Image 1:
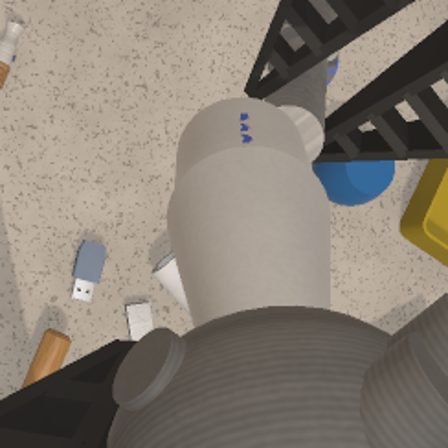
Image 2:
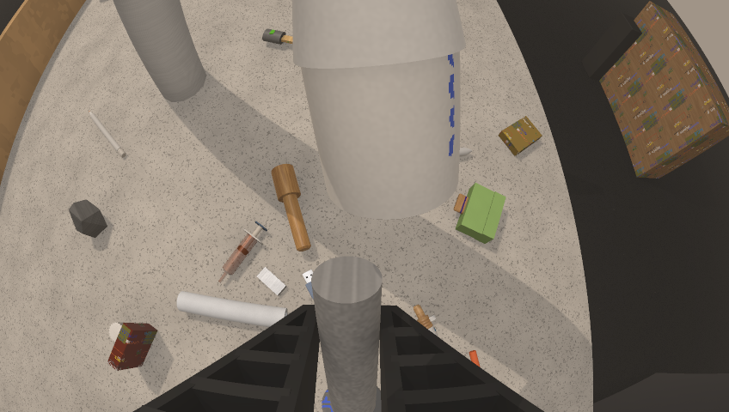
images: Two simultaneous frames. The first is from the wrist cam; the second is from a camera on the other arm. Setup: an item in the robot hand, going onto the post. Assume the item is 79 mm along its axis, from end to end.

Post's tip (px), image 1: (289, 137)
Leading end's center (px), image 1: (240, 157)
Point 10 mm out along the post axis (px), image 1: (286, 159)
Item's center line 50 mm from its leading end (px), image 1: (267, 355)
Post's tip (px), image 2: (346, 277)
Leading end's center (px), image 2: (392, 178)
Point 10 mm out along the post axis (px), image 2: (344, 234)
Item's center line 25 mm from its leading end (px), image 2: (375, 20)
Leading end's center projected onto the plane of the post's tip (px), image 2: (387, 269)
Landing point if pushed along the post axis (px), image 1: (253, 115)
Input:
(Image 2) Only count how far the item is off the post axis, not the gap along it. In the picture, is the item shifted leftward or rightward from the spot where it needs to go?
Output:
It's shifted rightward.
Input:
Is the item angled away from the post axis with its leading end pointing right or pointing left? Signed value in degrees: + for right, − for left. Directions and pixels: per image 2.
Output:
7
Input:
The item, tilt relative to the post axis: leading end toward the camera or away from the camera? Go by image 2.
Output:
Away
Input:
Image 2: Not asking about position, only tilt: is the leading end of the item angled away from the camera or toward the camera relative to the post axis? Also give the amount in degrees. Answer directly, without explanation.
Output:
Away, 8°
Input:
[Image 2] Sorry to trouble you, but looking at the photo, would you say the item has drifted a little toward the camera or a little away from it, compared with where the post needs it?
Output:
away
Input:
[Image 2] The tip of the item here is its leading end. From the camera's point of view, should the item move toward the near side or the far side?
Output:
Toward the near side.
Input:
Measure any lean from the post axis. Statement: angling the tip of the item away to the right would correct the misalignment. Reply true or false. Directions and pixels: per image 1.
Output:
true
